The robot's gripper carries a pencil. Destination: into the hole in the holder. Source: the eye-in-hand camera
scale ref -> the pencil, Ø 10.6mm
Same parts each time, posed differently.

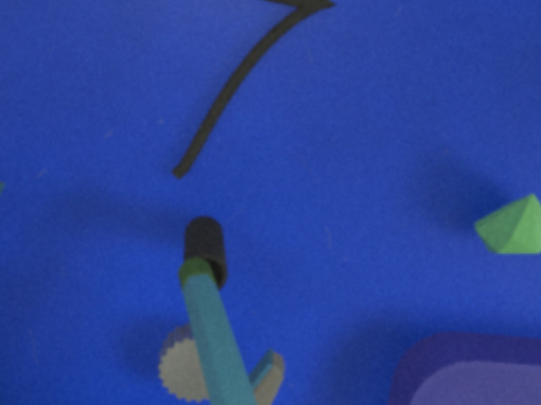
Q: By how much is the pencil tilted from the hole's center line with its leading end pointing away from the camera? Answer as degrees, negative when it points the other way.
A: -5
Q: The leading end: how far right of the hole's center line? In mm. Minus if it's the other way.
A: -3.5
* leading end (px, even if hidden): (194, 271)
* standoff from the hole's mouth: 1.3 mm

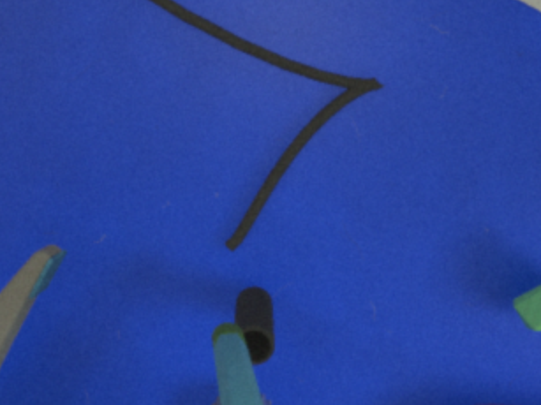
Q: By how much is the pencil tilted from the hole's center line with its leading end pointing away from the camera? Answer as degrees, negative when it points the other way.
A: +5
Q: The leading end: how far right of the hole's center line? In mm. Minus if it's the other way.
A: -9.0
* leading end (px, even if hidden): (227, 336)
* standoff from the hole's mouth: 2.6 mm

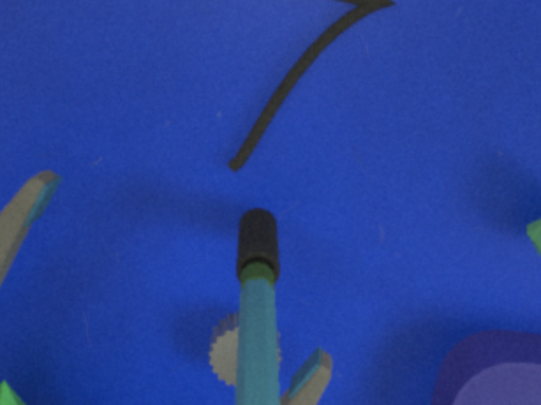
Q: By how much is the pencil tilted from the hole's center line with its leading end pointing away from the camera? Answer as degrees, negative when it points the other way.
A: 0
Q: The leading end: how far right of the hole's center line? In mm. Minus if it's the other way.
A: -0.2
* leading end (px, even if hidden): (257, 276)
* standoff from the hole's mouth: 4.1 mm

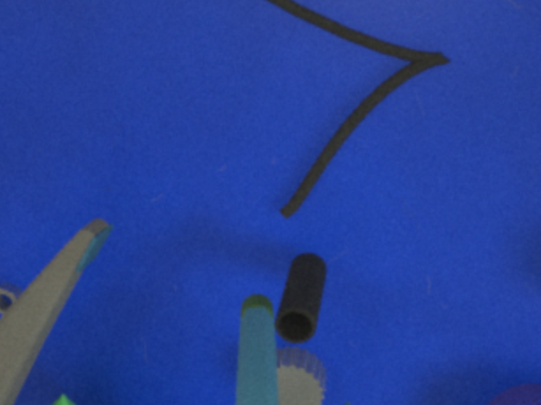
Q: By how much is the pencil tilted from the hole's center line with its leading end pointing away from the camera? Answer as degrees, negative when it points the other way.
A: +11
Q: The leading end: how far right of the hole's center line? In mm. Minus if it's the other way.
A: -13.9
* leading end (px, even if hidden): (257, 307)
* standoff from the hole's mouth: 6.8 mm

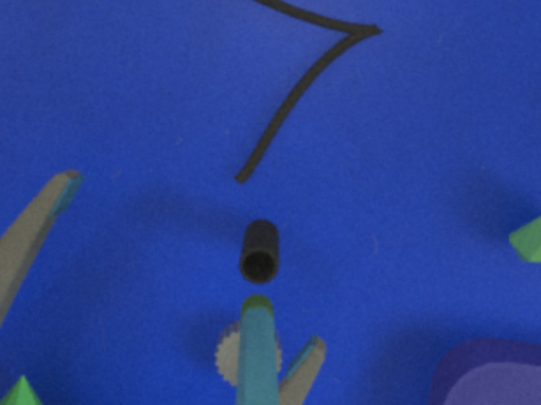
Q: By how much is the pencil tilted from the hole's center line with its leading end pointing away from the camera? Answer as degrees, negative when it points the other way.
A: 0
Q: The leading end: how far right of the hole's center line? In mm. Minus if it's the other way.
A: +0.6
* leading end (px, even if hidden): (257, 307)
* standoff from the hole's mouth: 27.6 mm

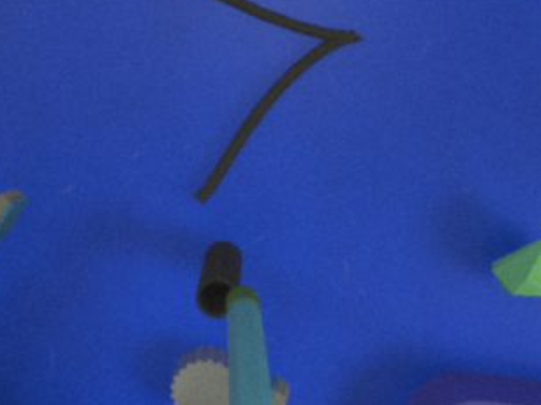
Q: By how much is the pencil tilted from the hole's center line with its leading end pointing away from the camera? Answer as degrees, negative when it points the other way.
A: -1
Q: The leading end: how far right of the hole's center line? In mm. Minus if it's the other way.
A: +8.3
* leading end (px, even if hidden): (242, 299)
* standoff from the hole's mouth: 0.4 mm
